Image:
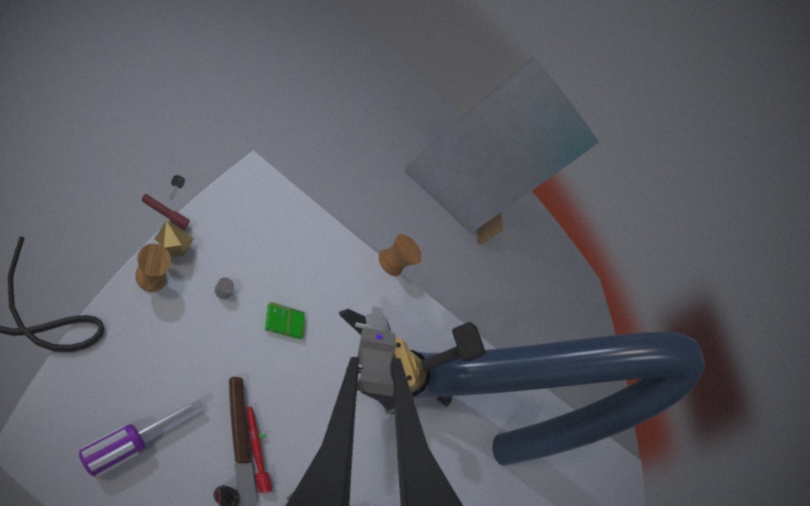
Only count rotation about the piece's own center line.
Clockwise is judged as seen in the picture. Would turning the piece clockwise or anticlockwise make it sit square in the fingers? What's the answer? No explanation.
Anticlockwise

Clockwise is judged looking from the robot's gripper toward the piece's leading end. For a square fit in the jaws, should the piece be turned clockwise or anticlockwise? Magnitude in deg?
Anticlockwise, 10.3°
